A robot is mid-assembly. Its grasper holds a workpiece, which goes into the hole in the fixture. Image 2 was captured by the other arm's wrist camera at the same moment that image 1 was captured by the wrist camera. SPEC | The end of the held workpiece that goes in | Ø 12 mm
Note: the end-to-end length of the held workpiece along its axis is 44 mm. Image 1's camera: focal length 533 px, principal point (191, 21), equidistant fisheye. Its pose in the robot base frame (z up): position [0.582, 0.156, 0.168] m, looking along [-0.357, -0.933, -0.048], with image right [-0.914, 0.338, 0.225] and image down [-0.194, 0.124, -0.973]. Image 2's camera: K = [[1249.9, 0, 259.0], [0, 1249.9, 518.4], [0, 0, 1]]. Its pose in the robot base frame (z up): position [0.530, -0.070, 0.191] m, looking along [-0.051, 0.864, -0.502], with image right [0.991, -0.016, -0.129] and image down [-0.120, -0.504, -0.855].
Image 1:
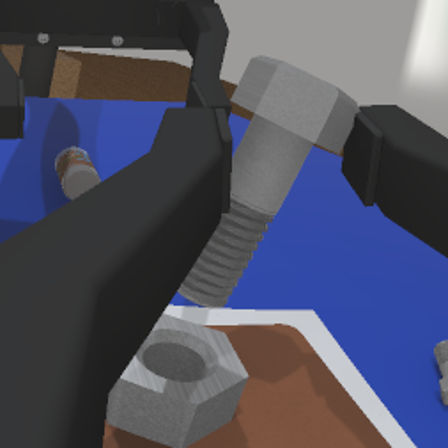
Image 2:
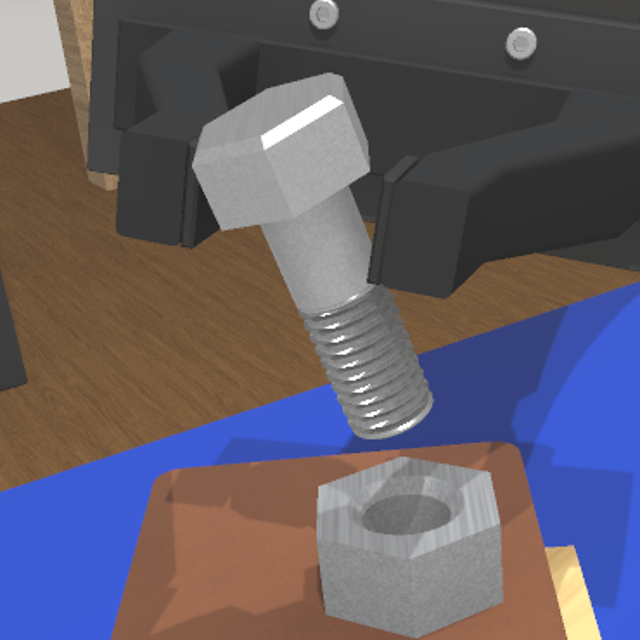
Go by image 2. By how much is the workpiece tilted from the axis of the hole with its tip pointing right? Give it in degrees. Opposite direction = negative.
16
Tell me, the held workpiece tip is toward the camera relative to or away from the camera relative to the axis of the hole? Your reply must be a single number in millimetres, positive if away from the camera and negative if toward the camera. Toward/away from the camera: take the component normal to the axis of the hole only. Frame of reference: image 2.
-1.0
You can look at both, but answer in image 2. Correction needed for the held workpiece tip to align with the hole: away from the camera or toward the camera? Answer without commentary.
away
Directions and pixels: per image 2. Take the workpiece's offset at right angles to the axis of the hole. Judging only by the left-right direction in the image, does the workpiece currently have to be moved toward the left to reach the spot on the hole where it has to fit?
No
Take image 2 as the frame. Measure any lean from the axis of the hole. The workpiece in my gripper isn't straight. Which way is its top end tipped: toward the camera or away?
Toward the camera.
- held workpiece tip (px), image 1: (196, 291)
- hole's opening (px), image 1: (176, 354)
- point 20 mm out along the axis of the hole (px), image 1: (201, 269)
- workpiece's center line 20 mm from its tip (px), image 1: (247, 198)
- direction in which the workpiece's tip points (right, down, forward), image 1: [-0.45, 0.89, -0.09]
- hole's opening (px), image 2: (405, 504)
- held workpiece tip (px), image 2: (392, 415)
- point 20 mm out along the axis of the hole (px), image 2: (394, 373)
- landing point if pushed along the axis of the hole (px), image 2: (400, 508)
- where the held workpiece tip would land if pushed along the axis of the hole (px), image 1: (178, 350)
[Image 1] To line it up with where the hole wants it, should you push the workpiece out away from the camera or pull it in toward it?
Pull in
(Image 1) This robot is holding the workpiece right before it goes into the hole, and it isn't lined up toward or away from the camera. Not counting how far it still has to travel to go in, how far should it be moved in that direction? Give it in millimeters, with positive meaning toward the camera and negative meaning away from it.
+1.2 mm
